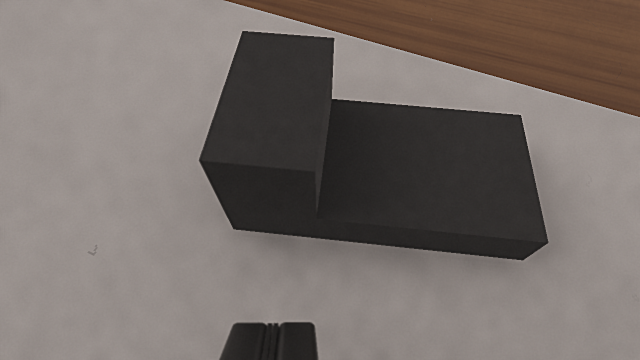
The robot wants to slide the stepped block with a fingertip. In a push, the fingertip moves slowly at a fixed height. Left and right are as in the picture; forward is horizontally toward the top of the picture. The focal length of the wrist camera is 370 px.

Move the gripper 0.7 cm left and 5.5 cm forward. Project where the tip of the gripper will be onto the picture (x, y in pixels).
(261, 141)

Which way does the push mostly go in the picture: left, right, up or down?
up

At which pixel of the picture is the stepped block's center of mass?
(349, 156)

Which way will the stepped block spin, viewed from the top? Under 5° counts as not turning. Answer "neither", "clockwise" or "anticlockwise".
clockwise

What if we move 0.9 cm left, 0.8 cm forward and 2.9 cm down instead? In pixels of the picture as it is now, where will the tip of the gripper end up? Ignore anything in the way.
(255, 325)

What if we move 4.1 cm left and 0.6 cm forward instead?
(100, 309)
